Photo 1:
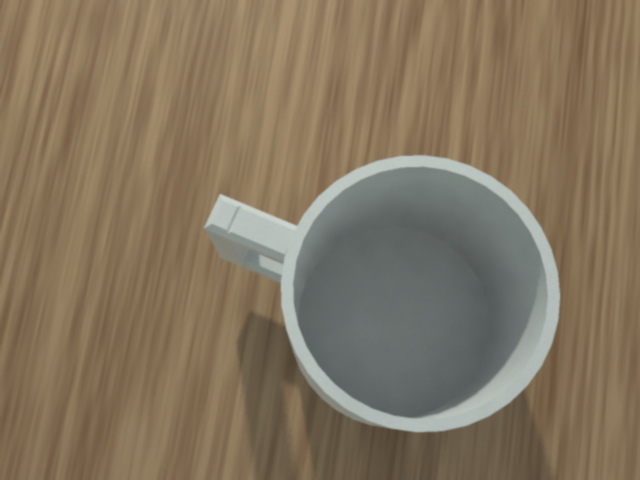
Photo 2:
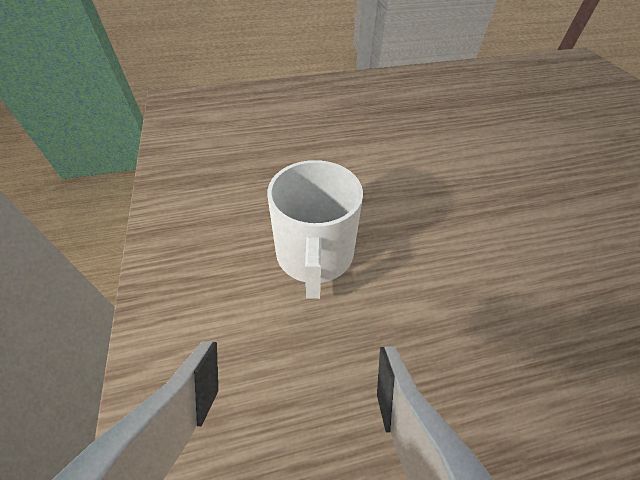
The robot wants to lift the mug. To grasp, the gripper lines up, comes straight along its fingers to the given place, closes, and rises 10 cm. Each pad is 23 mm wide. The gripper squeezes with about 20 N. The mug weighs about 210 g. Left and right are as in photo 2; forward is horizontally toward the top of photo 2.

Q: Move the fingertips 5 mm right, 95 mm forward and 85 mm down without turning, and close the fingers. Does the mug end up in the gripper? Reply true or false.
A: true

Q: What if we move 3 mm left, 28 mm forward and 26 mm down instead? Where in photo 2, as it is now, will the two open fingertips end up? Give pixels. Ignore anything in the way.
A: [232, 330] and [359, 334]

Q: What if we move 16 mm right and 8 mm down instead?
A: [257, 372] and [411, 376]

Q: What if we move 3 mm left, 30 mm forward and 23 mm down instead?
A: [232, 324] and [361, 328]

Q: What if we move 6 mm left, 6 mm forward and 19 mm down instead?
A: [217, 365] and [359, 369]

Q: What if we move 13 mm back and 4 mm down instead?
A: [214, 401] and [379, 406]

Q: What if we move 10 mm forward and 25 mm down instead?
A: [232, 363] and [368, 367]

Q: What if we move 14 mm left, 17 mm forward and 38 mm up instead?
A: [165, 286] and [349, 292]

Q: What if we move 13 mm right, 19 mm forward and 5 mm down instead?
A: [256, 329] and [400, 333]
